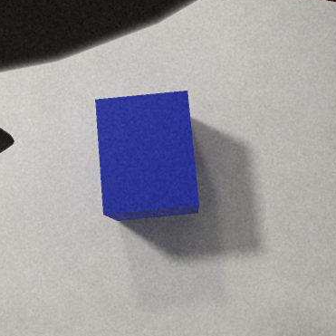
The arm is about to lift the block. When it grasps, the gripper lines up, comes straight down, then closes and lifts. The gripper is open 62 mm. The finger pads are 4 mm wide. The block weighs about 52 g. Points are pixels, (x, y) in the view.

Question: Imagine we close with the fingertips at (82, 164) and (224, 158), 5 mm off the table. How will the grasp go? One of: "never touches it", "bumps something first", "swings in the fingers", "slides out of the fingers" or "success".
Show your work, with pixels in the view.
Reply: Way in: clear.
The fingers overlap it by 31 mm from their tips.
Width at the pads: 35 mm
Once gripped, the pads press on it head-on.
Weight: about 52 g
Center of mass: (150, 160), 2 mm horizontally from the middle of where it's gripped
The pads can hold that.
Answer: success
